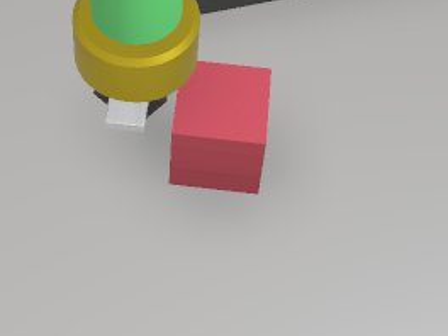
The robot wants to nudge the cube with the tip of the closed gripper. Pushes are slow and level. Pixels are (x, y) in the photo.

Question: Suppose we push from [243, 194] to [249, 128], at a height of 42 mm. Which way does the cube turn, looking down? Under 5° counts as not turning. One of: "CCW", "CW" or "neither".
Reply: CCW
